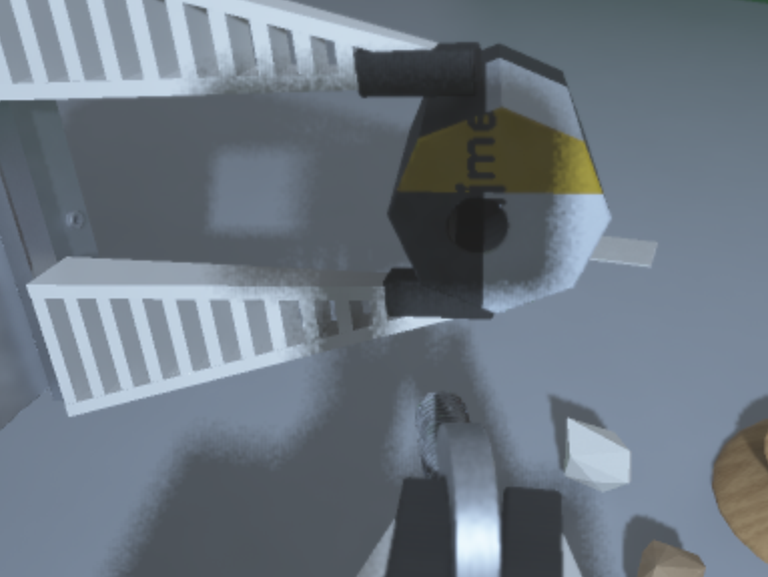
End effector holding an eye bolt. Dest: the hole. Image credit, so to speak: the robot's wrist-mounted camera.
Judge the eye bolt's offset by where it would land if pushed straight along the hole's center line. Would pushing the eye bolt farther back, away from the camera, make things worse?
Yes

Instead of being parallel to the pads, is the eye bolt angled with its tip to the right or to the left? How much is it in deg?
Left, 12°

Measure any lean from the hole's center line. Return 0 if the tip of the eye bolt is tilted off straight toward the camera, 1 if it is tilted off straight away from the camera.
1
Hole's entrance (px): [477, 226]
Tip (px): [440, 412]
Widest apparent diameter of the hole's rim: 60 px
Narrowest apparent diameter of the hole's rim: 55 px
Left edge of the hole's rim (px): [447, 224]
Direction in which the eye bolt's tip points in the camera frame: [-0.16, -0.35, 0.92]

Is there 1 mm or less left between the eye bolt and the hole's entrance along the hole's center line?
No
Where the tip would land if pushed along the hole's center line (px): [443, 376]
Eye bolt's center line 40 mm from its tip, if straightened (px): [426, 574]
